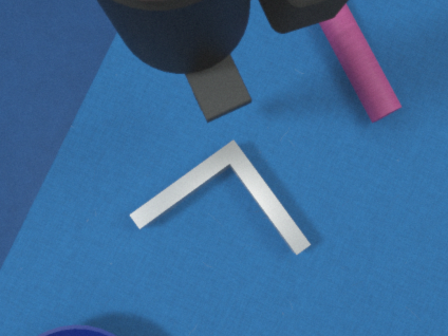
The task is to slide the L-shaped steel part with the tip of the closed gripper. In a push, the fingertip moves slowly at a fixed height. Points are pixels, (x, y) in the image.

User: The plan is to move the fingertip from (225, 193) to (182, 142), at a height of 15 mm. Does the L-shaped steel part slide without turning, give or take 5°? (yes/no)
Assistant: yes
